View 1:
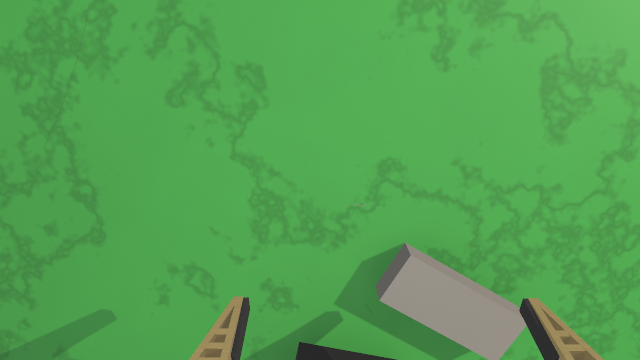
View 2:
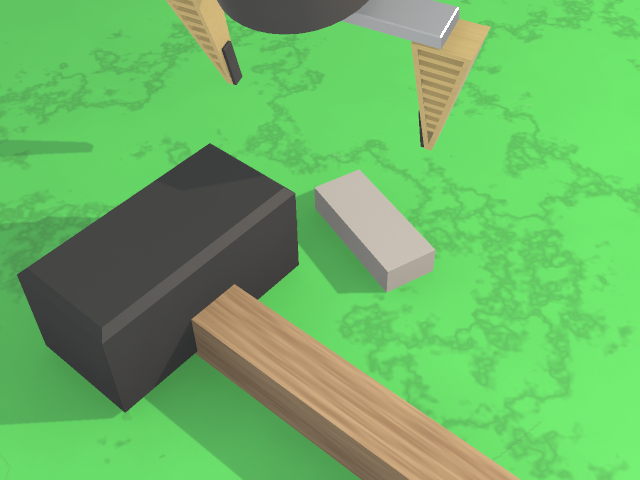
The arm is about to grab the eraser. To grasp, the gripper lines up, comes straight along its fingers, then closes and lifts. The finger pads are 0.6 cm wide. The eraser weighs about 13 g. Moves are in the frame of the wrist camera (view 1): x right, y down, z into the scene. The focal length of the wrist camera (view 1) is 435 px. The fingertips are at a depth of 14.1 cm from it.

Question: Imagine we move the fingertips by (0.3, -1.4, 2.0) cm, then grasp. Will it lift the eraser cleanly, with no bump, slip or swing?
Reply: No

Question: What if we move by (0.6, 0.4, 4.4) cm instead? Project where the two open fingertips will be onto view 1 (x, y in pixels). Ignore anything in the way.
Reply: (279, 281) and (485, 282)

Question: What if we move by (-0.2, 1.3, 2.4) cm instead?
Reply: (253, 318) and (485, 319)

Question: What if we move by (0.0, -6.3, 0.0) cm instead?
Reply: (249, 111) and (520, 111)
